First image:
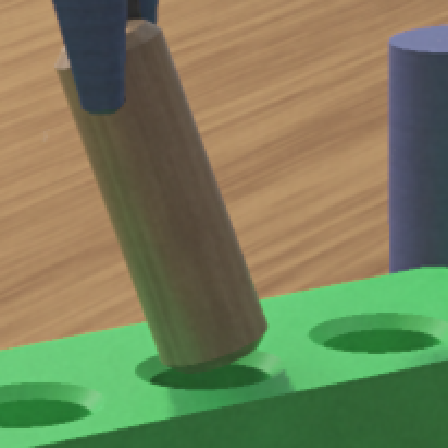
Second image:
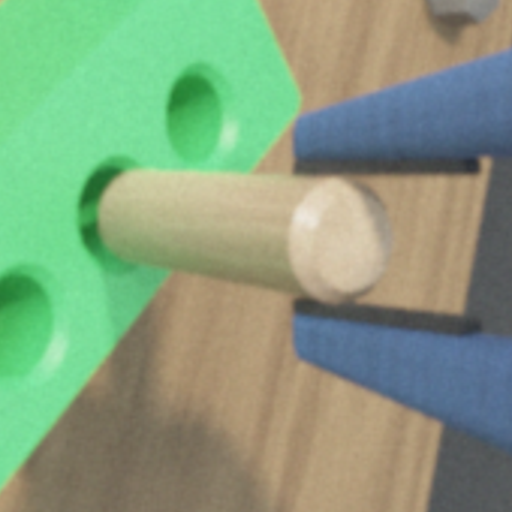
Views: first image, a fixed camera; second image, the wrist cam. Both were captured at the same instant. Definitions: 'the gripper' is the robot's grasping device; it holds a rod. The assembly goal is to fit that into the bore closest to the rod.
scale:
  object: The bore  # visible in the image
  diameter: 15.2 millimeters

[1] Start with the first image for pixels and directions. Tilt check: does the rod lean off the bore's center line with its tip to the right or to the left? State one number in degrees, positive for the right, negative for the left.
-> 16

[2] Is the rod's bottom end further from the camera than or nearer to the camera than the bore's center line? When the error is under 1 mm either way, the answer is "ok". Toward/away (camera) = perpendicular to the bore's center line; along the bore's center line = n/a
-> ok

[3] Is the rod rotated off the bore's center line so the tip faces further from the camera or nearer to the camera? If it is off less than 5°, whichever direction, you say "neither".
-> neither
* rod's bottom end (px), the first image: (218, 355)
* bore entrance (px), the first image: (209, 367)
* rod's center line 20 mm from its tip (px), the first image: (164, 204)
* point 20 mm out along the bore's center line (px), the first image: (199, 209)
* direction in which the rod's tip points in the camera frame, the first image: [0.34, 0.94, 0.04]
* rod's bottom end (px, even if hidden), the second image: (133, 216)
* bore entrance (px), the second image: (119, 214)
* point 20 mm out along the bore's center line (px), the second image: (233, 219)
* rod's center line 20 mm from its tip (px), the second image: (219, 226)
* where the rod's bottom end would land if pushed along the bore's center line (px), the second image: (125, 215)
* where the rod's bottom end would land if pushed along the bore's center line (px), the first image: (219, 368)
